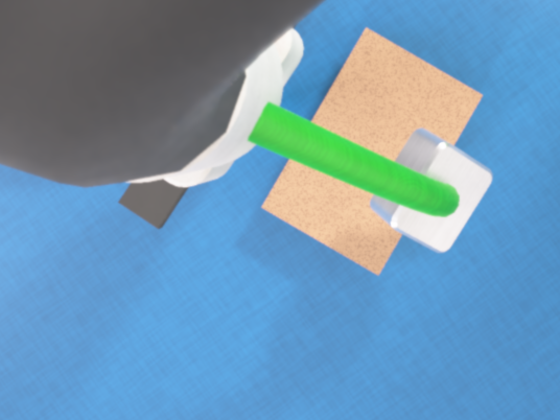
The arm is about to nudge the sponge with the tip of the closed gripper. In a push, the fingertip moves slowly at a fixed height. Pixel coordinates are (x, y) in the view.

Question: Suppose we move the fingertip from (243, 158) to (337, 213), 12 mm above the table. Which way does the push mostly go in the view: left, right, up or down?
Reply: right

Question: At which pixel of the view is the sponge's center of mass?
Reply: (373, 150)

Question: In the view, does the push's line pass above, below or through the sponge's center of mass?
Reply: Below it

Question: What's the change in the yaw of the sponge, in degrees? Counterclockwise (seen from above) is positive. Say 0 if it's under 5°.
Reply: 27
